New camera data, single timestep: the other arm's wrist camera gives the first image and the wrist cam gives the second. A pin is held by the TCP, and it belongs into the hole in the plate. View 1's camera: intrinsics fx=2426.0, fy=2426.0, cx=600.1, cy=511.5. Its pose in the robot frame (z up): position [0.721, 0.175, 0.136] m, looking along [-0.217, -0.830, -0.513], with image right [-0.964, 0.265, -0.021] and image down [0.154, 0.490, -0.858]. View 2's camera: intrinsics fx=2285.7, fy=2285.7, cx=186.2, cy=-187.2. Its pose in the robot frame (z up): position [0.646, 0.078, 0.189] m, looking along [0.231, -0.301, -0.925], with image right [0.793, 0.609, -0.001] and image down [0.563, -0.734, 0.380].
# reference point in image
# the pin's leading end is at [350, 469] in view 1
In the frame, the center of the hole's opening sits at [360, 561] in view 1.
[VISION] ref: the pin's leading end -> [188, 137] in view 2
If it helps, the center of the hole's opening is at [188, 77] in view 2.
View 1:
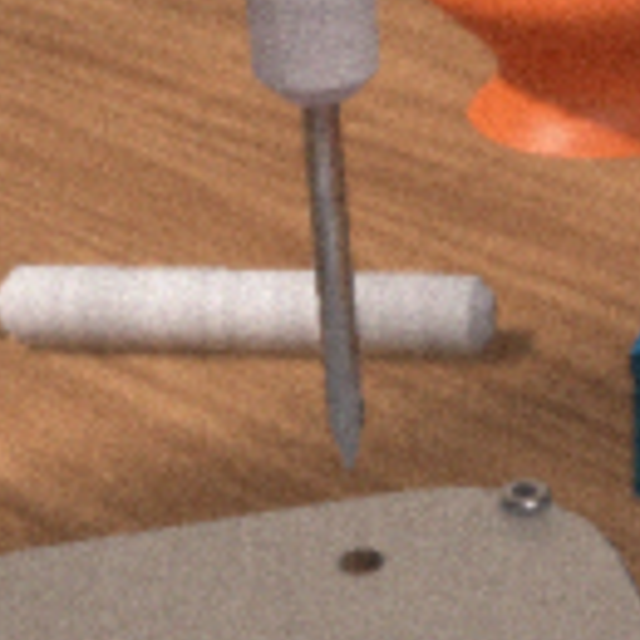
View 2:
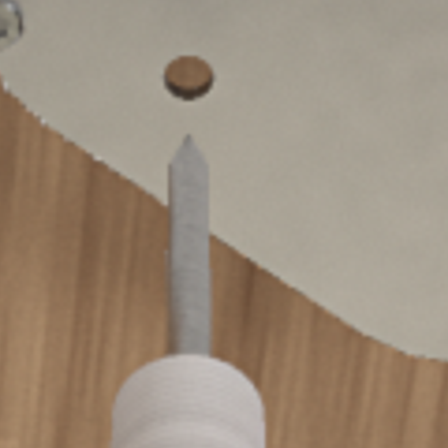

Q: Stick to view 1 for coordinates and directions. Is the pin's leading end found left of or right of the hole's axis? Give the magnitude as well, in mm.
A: 0 mm
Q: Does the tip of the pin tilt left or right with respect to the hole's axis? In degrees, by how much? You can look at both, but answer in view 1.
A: 0 deg
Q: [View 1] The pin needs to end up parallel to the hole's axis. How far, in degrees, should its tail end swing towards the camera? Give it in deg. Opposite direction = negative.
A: 0
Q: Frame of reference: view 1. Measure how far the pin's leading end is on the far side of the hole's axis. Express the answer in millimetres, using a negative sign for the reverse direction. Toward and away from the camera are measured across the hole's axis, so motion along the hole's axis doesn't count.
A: 0
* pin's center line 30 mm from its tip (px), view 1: [319, 107]
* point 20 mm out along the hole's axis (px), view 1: [341, 338]
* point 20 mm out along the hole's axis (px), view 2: [188, 219]
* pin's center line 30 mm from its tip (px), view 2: [188, 386]
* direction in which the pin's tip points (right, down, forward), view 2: [0.00, -0.38, 0.93]
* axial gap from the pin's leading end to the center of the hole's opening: 8 mm
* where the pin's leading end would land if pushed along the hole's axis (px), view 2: [188, 81]
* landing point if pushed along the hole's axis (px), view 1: [358, 560]
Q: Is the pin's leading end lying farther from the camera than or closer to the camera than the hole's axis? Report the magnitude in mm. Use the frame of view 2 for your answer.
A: 0 mm
